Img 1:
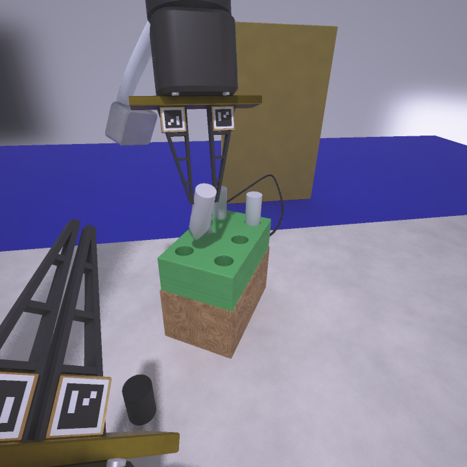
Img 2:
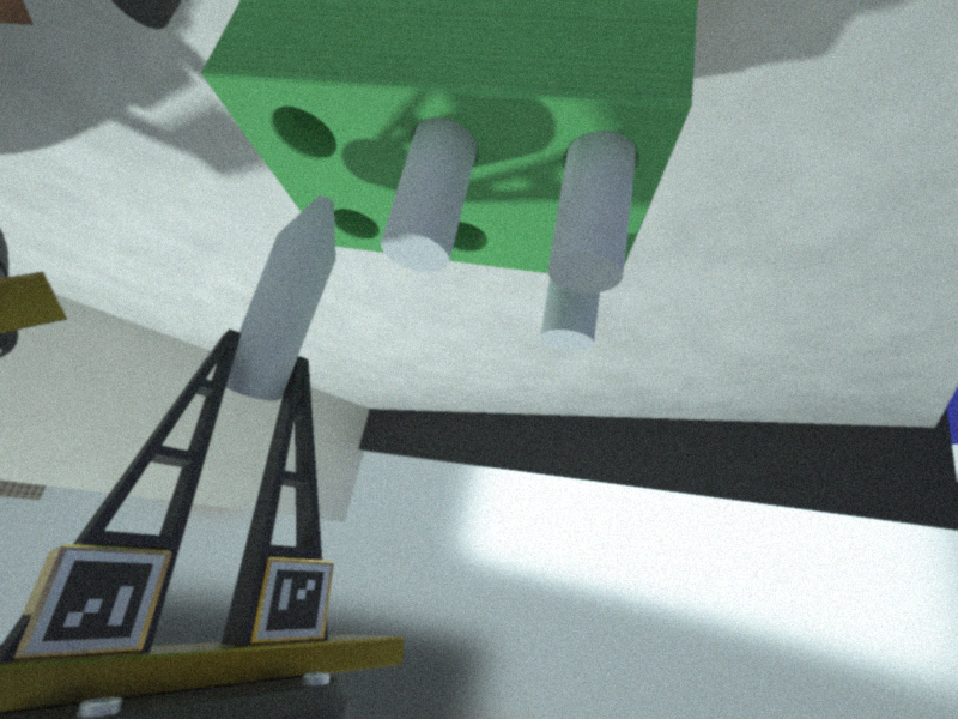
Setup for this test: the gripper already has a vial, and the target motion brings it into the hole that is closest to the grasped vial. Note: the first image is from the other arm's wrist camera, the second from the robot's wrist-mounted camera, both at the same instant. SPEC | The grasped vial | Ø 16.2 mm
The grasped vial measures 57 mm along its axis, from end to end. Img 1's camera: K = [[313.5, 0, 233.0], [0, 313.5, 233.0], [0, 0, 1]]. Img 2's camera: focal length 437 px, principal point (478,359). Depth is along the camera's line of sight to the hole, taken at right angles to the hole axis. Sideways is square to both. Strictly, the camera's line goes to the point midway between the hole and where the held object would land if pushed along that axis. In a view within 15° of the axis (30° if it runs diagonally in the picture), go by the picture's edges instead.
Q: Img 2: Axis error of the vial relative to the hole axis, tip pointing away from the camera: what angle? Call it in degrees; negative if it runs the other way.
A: -22
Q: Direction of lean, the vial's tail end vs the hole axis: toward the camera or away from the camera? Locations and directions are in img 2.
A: Away
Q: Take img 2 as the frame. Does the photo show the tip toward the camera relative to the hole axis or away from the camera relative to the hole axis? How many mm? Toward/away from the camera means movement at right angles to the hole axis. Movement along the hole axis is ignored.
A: Away, 4 mm
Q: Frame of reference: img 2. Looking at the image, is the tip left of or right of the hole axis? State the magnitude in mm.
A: Right, 11 mm
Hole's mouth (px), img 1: (184,250)
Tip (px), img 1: (196,237)
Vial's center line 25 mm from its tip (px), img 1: (200,219)
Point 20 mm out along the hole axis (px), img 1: (183,231)
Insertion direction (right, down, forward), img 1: [-0.02, 0.87, 0.50]
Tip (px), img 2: (326,198)
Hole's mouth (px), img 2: (304,135)
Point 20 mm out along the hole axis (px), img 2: (279,196)
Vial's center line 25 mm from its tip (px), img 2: (293,282)
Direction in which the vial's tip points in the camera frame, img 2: [0.38, -0.93, -0.02]
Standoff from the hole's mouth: 12 mm
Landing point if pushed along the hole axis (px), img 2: (339,164)
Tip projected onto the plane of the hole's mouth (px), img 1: (196,249)
